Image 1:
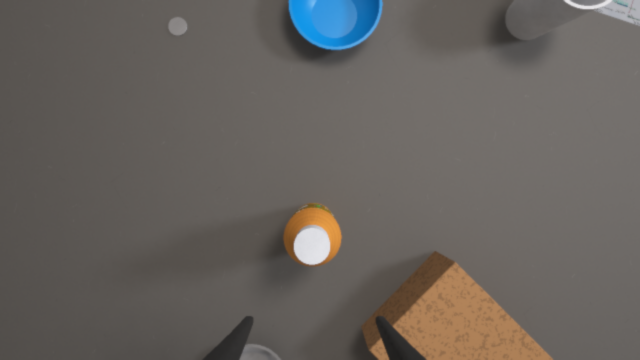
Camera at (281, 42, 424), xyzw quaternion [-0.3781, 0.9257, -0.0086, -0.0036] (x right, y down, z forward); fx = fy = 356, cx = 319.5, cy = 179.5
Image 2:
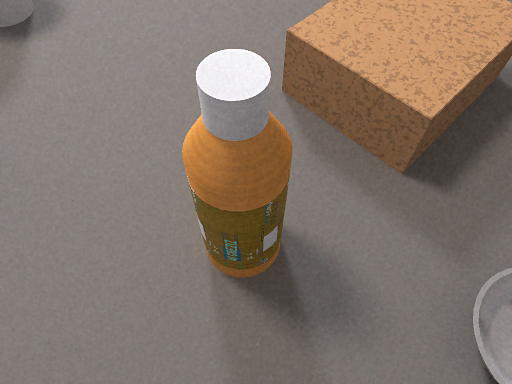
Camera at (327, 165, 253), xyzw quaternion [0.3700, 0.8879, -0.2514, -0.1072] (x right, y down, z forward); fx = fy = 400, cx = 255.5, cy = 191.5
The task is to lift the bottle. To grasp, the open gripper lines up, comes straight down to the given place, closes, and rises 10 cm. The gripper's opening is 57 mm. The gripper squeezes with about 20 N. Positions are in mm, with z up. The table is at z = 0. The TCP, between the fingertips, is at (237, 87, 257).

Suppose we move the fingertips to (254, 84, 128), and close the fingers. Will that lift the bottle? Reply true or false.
true

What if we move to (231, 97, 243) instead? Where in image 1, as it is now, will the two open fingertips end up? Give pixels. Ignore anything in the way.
(253, 332) and (366, 332)

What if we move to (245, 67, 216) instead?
(280, 258) and (378, 258)

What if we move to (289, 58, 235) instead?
(229, 194) and (337, 194)

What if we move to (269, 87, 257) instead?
(205, 272) and (327, 272)

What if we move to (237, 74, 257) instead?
(274, 298) and (396, 298)

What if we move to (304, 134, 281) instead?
(40, 310) and (185, 309)

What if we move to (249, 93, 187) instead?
(252, 273) and (339, 273)
